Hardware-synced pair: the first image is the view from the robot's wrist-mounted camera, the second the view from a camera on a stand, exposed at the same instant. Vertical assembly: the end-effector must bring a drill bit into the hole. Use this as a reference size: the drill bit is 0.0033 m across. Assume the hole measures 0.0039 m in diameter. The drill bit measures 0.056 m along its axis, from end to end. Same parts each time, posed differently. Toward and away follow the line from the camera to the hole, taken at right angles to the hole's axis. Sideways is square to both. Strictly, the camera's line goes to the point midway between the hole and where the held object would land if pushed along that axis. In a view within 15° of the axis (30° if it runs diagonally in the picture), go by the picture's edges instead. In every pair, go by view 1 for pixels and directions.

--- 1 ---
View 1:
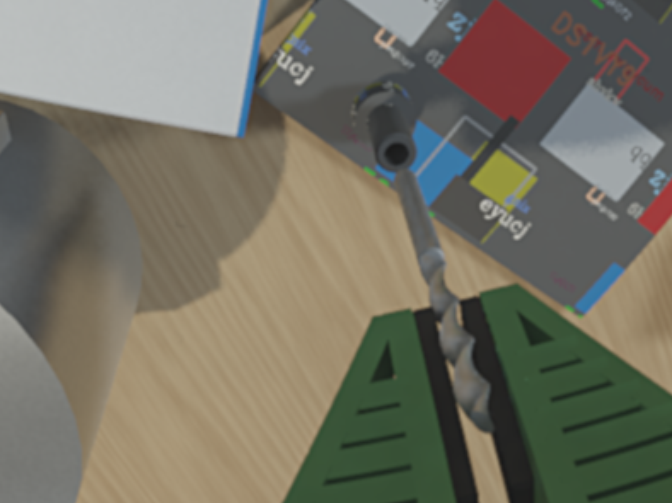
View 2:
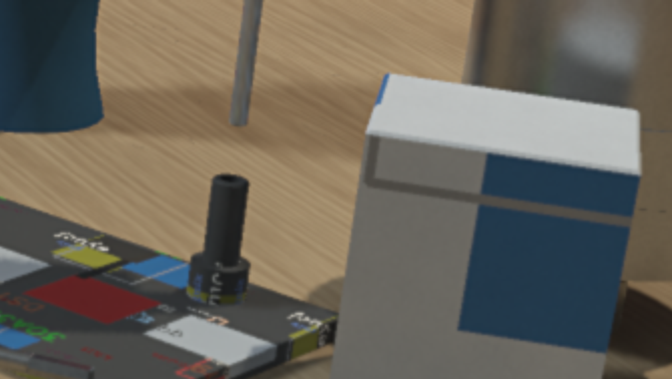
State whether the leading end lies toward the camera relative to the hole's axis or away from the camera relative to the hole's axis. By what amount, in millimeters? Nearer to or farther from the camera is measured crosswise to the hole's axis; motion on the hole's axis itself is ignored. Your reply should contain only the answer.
0.0 mm
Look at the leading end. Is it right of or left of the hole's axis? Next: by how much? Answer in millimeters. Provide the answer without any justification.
0.0 mm

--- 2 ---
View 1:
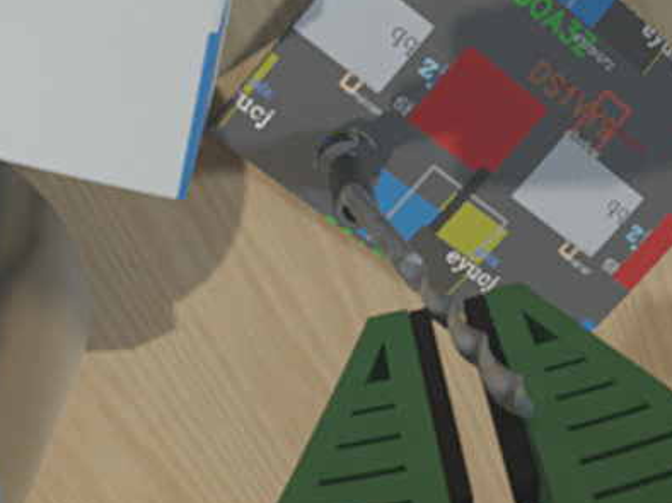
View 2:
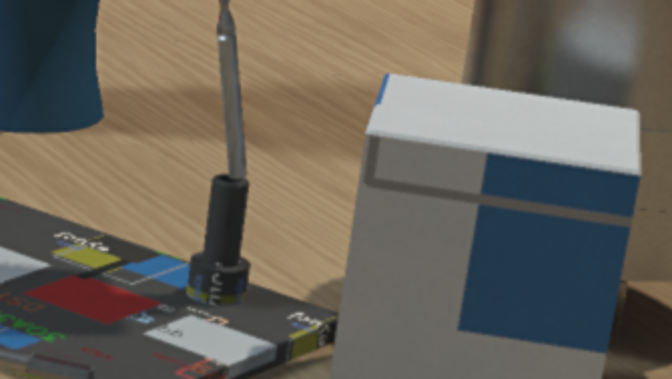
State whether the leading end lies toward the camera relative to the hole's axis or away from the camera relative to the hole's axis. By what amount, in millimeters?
Toward, 3.6 mm
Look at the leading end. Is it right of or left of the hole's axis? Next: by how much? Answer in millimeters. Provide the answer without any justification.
Left, 0.1 mm
